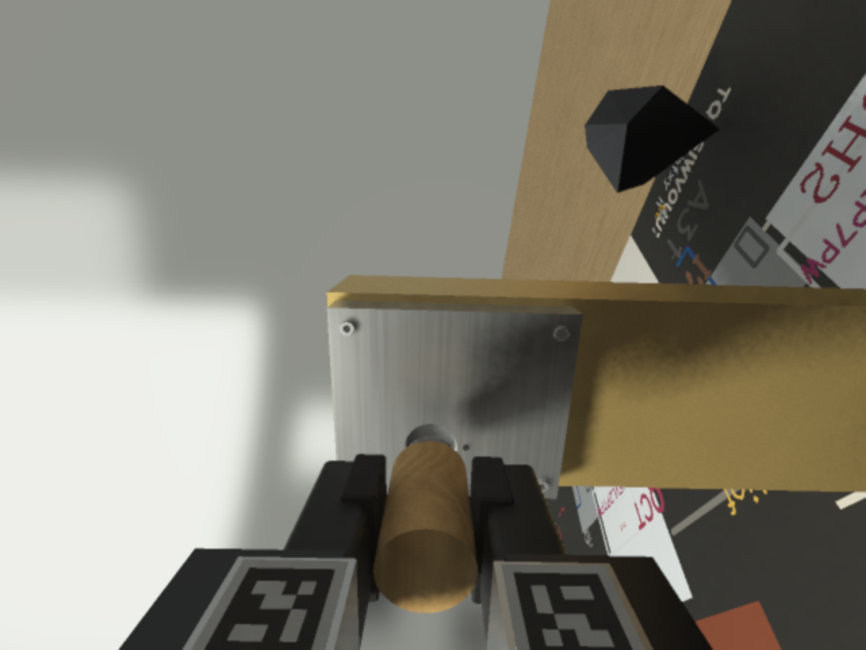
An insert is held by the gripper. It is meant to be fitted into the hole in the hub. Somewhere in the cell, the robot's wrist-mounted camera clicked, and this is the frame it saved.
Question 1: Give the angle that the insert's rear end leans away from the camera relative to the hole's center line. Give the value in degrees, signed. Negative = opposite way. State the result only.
-3
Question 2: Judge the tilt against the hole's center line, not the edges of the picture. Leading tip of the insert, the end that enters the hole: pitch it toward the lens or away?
Toward the lens
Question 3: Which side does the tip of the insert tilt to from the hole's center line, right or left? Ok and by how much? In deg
0°
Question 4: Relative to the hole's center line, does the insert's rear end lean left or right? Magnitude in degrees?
0°
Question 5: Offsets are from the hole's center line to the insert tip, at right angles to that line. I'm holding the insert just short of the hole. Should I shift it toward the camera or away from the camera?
I should shift it away from the camera.
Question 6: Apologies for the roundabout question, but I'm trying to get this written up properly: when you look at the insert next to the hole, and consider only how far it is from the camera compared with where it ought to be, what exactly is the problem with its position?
It's too close to the camera
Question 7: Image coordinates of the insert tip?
(429, 456)
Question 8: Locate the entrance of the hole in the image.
(430, 446)
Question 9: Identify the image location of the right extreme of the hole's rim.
(455, 447)
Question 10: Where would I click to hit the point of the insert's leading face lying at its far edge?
(429, 476)
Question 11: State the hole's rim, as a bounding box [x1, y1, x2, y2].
[406, 424, 455, 467]
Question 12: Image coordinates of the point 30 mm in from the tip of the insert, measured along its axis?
(426, 540)
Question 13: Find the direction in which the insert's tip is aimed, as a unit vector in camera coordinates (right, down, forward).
[-0.01, -0.26, 0.97]
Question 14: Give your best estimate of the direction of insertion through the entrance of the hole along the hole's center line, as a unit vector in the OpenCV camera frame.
[0.00, -0.30, 0.95]
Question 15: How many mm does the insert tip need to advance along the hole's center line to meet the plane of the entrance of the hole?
12 mm
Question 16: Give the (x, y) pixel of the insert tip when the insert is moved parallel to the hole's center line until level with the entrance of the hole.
(430, 433)
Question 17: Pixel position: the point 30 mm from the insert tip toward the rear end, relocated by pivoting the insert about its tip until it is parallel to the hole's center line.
(426, 545)
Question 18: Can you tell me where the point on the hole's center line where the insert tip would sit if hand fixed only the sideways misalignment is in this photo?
(430, 470)
